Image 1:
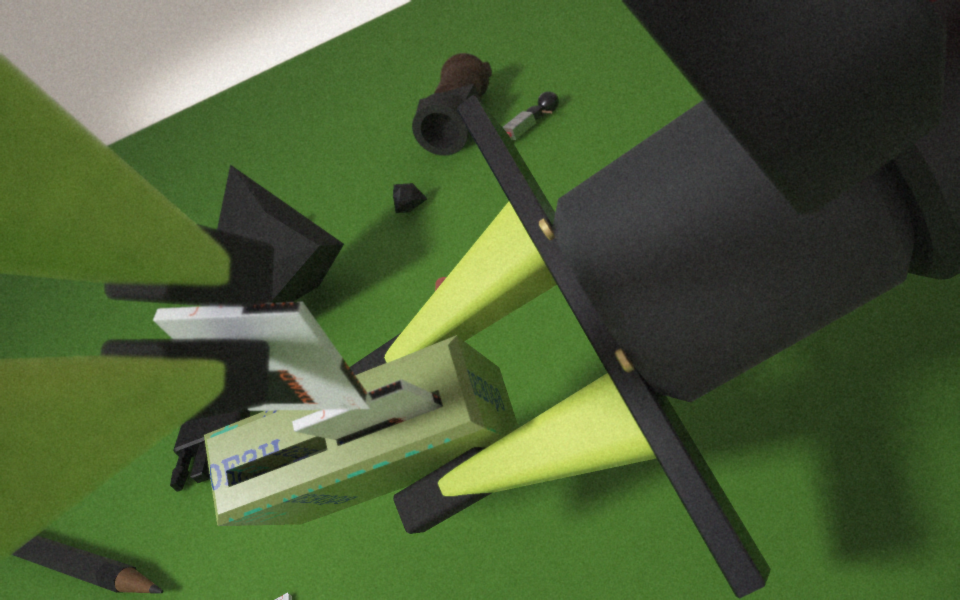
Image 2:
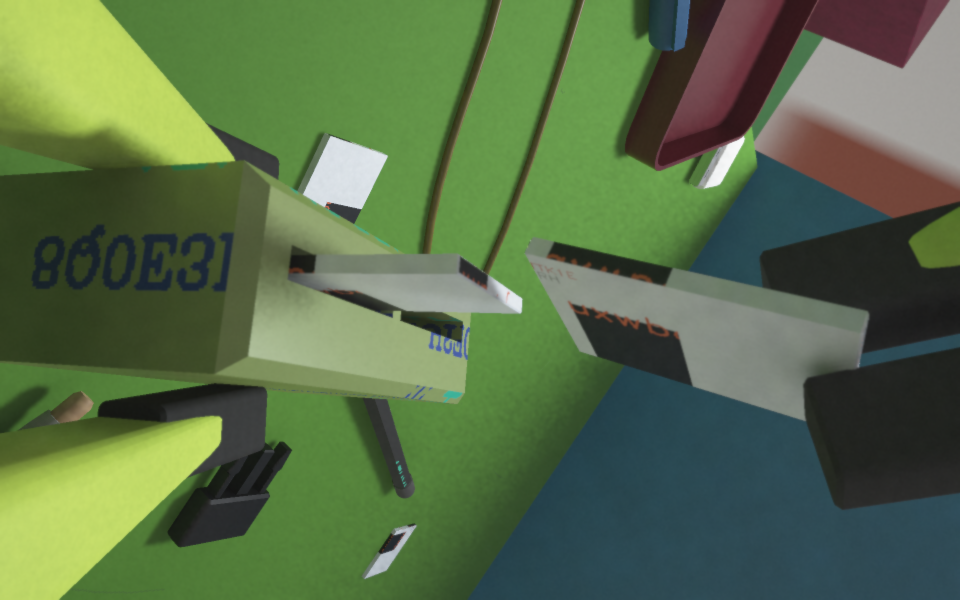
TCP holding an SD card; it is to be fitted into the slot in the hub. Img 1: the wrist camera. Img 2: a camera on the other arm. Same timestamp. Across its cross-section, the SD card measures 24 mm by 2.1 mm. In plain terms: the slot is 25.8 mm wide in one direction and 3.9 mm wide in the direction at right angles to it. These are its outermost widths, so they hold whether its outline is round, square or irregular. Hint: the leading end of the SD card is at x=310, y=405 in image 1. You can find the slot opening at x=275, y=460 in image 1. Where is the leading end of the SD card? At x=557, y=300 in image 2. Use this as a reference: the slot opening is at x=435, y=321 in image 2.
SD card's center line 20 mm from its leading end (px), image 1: x=262, y=351
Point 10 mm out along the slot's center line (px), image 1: x=249, y=457
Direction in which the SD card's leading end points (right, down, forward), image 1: [0.19, 0.56, 0.80]
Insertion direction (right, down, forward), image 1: [0.29, 0.29, 0.91]
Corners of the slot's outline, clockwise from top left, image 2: x=402, y=294, x=463, y=321, x=461, y=343, x=400, y=320
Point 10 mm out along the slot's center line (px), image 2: x=493, y=322
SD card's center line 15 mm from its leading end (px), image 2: x=680, y=333
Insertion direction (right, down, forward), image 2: [-0.94, -0.02, 0.33]
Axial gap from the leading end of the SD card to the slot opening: 25.8 mm
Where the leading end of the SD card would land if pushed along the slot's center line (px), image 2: x=364, y=297
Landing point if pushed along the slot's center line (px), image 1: x=369, y=422

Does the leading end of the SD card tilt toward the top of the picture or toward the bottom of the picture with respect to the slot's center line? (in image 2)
Up

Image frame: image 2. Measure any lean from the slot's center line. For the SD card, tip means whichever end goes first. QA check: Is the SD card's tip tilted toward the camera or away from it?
The tip is tilted 12° away from the camera.

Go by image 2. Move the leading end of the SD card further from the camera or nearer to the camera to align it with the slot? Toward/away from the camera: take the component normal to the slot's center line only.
Further

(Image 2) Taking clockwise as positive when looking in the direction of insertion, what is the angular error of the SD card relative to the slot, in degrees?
18°

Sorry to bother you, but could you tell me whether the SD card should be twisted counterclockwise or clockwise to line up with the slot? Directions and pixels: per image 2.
Counterclockwise

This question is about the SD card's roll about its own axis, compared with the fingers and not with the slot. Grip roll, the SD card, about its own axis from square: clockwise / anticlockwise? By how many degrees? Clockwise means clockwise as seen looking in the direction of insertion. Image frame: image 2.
Anticlockwise, 4 degrees

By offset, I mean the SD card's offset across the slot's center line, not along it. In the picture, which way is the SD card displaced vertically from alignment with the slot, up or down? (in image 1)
Up
